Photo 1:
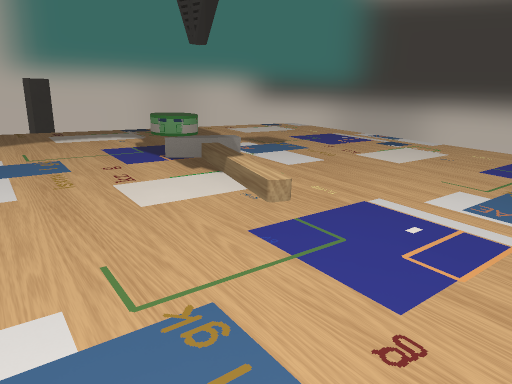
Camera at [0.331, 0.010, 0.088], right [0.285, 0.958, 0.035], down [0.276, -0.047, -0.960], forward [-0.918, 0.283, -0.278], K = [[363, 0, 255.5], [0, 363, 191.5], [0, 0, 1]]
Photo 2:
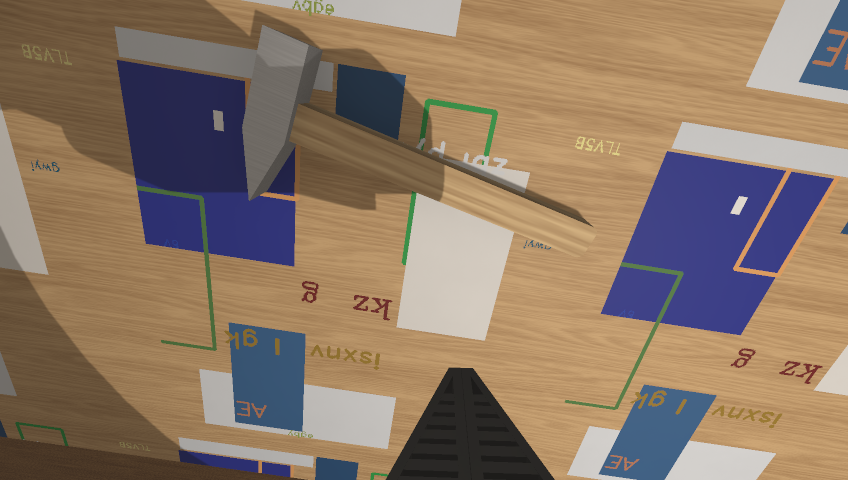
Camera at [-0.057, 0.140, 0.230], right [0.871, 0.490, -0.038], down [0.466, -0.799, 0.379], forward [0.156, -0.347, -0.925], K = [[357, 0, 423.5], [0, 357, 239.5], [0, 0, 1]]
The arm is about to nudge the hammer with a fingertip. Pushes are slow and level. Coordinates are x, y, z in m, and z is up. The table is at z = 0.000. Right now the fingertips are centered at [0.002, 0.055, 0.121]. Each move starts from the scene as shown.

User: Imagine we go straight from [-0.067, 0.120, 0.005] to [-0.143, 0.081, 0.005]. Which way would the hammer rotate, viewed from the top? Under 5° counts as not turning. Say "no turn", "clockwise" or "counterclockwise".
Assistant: no turn

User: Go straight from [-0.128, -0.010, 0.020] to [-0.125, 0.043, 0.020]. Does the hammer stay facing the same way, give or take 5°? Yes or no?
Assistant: Yes

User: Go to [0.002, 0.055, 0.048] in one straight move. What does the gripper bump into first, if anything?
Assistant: Nothing

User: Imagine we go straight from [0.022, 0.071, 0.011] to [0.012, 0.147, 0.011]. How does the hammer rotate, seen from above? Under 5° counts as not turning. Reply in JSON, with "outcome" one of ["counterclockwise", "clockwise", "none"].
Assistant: {"outcome": "counterclockwise"}

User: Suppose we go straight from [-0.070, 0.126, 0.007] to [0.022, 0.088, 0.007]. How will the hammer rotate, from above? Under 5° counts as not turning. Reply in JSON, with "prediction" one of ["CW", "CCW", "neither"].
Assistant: {"prediction": "CW"}

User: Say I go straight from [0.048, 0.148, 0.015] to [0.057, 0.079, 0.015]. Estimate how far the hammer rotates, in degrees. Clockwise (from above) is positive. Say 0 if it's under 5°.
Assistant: 15

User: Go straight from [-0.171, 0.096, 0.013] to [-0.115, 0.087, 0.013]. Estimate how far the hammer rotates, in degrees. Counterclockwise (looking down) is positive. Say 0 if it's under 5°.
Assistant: 0
